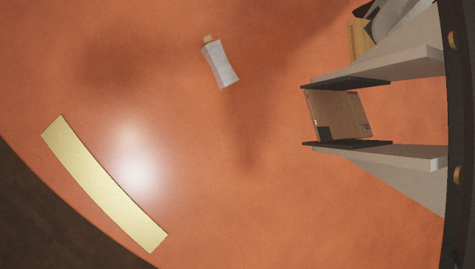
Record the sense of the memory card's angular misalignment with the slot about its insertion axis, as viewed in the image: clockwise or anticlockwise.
anticlockwise

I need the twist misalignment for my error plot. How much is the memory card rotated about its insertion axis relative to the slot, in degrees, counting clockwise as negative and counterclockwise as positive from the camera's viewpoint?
24°

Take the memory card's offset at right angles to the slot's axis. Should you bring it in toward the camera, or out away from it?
Out away from it

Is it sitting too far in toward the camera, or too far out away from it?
Too far in toward the camera

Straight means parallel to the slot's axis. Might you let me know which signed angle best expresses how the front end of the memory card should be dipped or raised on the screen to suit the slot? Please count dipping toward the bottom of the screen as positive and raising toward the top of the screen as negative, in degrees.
-4°

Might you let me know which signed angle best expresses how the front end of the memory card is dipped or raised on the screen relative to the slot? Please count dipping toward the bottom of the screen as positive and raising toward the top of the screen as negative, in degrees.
+4°

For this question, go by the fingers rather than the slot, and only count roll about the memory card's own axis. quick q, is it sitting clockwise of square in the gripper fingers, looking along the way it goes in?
no

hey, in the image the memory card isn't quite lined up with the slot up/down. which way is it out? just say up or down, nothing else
down

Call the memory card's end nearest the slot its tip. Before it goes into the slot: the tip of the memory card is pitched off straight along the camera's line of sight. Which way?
Away from the lens

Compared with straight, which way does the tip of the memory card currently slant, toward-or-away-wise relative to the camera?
Away from the camera
